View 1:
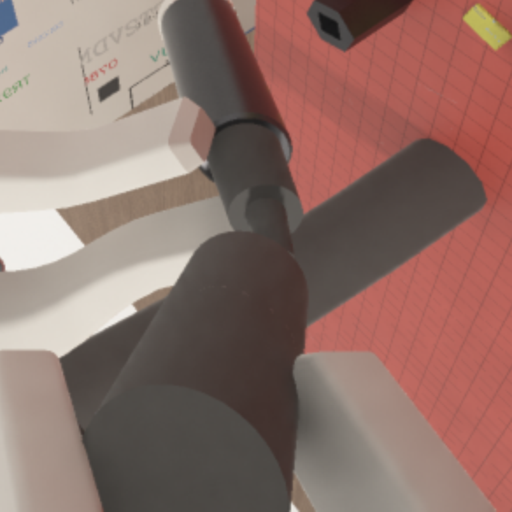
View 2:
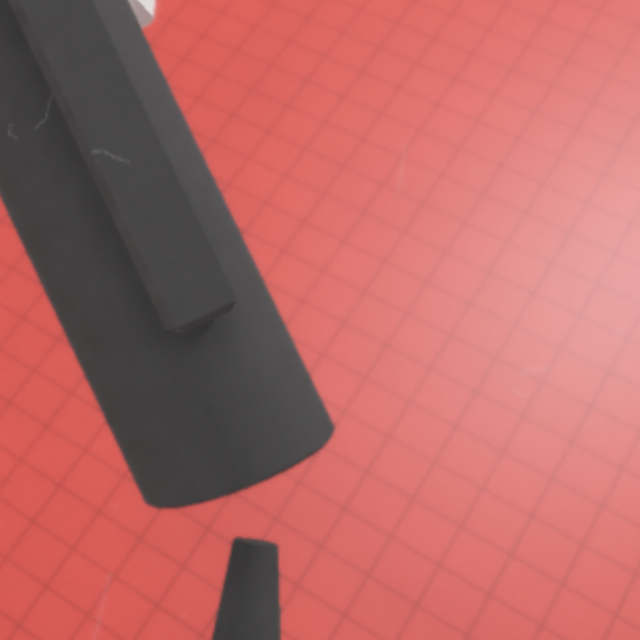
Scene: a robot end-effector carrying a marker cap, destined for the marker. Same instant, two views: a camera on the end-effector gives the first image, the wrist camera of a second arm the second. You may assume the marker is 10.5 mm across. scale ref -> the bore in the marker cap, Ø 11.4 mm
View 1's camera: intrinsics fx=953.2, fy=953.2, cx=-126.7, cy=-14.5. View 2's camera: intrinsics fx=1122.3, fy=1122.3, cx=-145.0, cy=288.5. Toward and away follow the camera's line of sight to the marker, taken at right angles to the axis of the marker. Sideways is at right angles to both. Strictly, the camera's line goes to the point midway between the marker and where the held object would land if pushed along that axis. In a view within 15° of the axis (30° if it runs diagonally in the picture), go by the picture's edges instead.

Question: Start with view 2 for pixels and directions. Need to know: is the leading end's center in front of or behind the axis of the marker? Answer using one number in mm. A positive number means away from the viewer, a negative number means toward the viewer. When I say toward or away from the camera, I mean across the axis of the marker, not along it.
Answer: -5

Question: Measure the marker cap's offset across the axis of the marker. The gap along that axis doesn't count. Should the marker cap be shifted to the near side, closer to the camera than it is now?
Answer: No

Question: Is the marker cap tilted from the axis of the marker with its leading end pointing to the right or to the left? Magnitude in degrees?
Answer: Right, 29.3°

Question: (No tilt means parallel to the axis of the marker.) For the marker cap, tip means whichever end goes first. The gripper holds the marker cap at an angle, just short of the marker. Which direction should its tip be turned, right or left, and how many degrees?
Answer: Left, 29.3 degrees
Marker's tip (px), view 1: [281, 260]
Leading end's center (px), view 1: [245, 289]
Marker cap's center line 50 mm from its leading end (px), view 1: [188, 460]
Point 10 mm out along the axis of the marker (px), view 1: [302, 319]
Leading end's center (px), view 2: [238, 466]
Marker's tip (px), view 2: [255, 541]
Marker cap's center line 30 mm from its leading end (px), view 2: [53, 81]
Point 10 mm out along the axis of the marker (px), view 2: [268, 405]
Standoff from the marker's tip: 6 mm
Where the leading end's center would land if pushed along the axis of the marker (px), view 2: [230, 547]
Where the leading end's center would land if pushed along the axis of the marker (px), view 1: [236, 257]

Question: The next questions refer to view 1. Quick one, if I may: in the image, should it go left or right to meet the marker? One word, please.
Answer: right

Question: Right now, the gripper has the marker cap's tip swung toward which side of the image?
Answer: Right

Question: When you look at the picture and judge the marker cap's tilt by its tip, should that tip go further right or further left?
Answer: The tip should go further left.
